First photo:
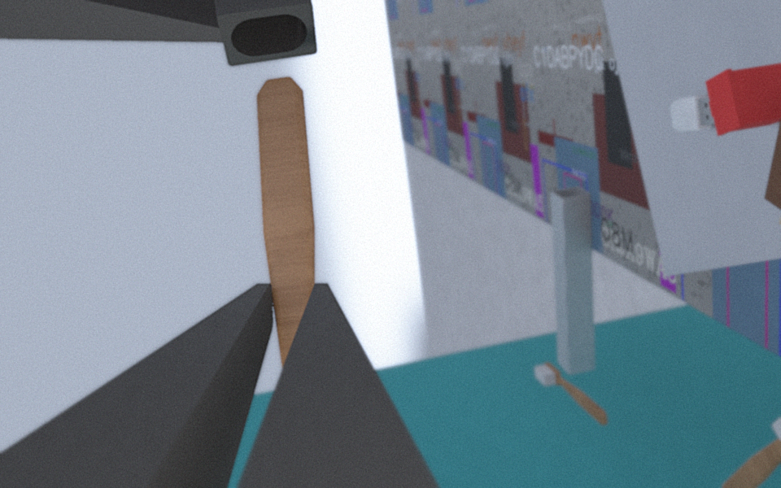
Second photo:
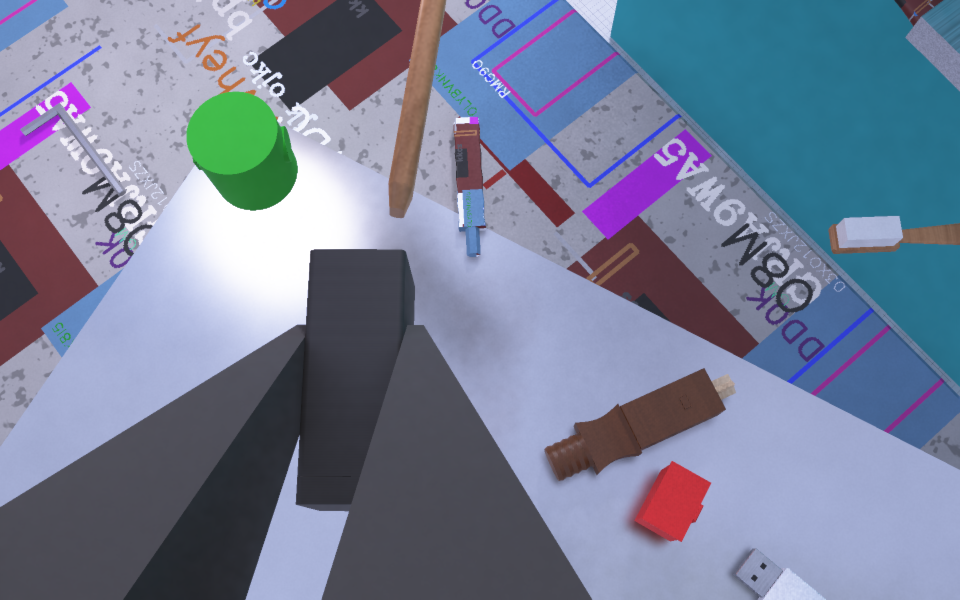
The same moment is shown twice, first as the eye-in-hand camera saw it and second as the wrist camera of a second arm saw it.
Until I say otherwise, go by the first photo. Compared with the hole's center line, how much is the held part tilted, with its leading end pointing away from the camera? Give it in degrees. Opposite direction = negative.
-9
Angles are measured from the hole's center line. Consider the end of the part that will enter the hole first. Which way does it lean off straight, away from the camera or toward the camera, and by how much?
Toward the camera, 9°
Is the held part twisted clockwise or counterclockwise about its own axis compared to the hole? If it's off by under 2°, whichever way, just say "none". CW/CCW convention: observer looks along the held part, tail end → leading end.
counterclockwise
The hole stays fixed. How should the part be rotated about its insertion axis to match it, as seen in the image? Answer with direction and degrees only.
clockwise 6 degrees
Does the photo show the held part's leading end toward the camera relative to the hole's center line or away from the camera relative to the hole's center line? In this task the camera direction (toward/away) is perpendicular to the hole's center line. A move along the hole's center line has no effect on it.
away
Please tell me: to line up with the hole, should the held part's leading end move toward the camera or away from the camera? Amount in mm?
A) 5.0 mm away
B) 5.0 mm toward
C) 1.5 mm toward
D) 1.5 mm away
B
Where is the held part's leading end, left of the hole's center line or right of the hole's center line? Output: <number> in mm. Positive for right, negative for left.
0.2
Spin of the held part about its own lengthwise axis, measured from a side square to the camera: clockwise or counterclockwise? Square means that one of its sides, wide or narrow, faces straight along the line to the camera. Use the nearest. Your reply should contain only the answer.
counterclockwise
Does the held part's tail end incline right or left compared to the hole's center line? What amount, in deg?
left, 5°
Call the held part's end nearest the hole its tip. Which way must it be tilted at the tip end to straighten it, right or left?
left
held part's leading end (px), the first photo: [279, 81]
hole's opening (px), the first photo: [269, 35]
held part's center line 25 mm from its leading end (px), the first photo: [285, 169]
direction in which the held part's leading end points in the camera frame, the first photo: [-0.12, -0.89, 0.44]
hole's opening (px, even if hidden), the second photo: [365, 270]
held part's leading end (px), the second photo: [396, 213]
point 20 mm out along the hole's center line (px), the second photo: [369, 163]
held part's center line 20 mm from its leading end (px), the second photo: [415, 106]
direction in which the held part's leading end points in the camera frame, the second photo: [-0.15, 0.97, -0.17]
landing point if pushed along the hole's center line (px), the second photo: [395, 270]
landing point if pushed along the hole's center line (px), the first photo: [273, 51]
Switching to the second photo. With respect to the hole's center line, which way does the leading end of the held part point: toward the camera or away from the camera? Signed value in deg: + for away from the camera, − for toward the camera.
6
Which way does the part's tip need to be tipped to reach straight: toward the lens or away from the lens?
Toward the lens, by 6°.
